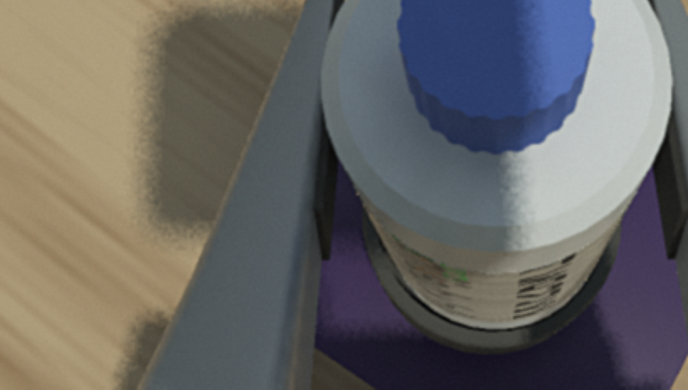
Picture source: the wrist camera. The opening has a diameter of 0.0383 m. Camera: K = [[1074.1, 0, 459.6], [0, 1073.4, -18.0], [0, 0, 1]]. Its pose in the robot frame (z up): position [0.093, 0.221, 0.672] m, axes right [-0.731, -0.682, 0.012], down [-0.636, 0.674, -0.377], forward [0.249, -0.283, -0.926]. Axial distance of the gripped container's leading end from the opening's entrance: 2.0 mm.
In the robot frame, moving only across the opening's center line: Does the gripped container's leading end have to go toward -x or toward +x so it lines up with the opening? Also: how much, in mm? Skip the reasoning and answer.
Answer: +x, 1.2 mm

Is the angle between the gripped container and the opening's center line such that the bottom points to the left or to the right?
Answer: right

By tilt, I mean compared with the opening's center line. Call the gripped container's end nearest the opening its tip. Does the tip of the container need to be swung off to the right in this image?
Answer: No.

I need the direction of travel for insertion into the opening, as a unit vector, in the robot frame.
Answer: [0.00, 0.00, -1.00]

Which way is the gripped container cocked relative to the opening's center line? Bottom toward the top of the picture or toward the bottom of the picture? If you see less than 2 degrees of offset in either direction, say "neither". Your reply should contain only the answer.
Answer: neither

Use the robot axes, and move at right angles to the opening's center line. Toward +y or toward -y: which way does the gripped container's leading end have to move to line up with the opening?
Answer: -y

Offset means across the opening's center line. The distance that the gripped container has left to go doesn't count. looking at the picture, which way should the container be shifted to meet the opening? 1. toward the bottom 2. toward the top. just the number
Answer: 2

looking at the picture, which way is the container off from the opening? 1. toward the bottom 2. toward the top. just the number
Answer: 1

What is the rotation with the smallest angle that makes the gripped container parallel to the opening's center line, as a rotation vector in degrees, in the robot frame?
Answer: [1, -3, 0]

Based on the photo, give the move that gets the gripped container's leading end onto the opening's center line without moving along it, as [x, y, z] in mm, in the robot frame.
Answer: [1.2, -0.9, 0.0]

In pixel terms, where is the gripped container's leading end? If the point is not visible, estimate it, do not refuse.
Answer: [494, 217]

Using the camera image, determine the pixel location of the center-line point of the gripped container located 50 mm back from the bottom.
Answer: [495, 134]

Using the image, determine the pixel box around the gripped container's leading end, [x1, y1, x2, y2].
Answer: [399, 125, 589, 316]

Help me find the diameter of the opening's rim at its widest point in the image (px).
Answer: 234 px

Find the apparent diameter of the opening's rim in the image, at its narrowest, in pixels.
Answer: 230 px

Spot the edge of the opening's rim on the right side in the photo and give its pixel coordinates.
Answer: [607, 210]

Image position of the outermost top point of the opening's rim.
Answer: [491, 98]

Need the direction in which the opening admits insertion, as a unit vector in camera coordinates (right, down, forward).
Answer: [-0.01, 0.38, 0.93]

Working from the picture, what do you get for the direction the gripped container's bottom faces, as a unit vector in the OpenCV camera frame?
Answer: [0.03, 0.40, 0.92]

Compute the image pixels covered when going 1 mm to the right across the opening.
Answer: 6.1

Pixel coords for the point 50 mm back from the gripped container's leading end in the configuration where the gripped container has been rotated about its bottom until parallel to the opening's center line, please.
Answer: [512, 144]

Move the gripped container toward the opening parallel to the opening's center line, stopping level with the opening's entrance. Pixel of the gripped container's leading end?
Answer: [494, 219]
